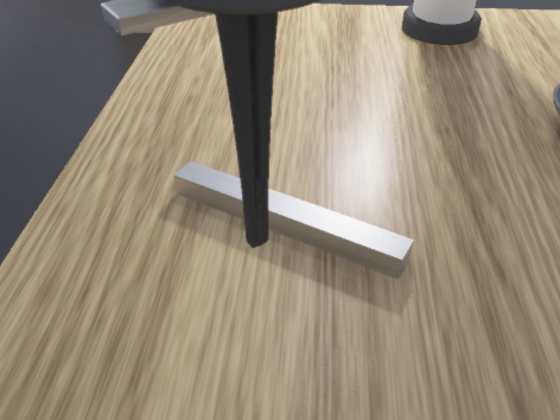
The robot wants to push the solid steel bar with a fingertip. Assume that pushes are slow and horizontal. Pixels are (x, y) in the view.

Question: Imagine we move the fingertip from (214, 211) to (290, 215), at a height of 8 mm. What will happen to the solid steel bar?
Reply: It slides, and turns clockwise by about 10° (seen from above).
